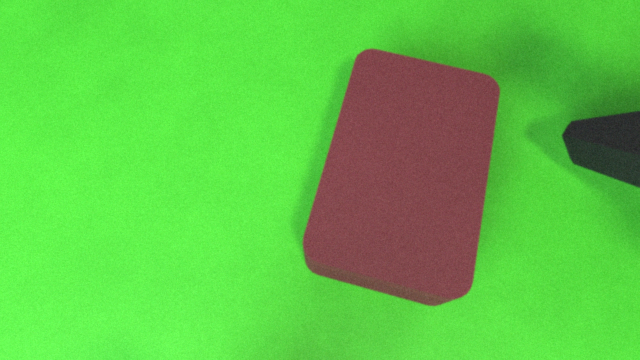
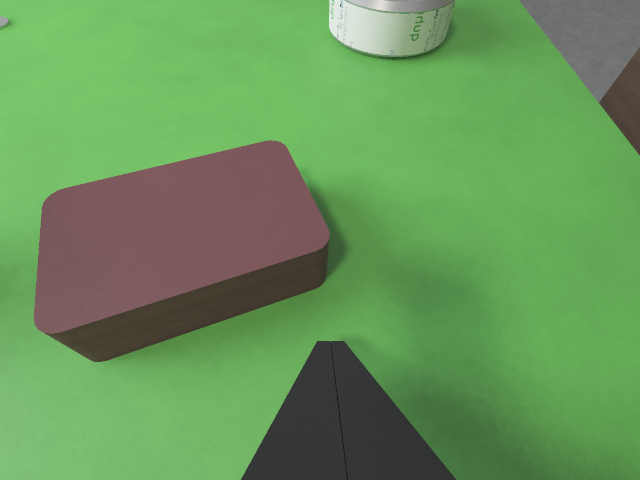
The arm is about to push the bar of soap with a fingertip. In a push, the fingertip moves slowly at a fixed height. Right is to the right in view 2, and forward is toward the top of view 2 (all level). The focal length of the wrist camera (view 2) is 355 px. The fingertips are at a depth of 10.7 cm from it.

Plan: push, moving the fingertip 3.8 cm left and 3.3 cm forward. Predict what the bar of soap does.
It slides along with almost no turn.

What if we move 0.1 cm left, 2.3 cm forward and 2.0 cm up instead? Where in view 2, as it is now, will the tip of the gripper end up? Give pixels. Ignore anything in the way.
(327, 265)

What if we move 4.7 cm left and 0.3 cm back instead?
(171, 373)

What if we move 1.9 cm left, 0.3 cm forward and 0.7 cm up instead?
(266, 346)
